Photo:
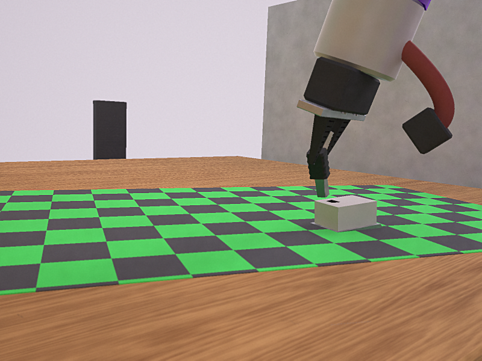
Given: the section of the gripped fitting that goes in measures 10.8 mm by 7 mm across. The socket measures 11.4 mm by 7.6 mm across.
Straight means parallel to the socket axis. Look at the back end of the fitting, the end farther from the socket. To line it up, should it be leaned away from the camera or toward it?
Away
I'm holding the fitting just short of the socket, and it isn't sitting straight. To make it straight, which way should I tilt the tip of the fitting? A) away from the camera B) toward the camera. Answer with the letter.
B
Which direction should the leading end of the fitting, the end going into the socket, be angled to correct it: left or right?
left
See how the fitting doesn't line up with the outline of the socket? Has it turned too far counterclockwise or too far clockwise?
counterclockwise
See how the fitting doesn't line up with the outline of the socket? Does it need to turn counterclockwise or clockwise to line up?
clockwise
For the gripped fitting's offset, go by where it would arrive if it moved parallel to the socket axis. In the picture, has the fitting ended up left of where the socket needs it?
Yes
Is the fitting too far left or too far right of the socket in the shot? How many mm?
Left, 8.6 mm
